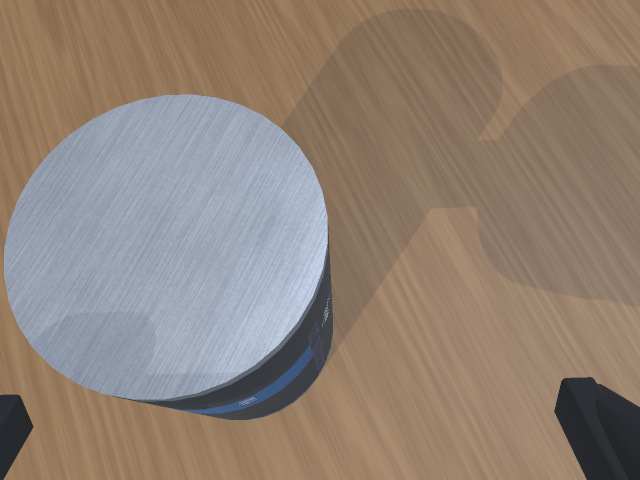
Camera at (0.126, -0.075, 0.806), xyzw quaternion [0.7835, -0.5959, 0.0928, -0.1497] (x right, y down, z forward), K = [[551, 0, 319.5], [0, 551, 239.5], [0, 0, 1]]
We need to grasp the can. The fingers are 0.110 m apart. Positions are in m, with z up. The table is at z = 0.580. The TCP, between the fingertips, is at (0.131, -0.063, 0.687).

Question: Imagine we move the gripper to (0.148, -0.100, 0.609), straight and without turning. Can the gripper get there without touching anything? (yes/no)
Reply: no

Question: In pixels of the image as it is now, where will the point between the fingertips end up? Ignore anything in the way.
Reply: (428, 399)

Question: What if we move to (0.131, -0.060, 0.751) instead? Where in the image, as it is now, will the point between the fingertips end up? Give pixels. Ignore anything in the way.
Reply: (206, 350)

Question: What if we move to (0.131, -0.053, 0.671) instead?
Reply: (256, 394)

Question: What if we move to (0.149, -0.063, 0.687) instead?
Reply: (313, 320)

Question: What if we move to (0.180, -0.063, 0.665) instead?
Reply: (348, 227)
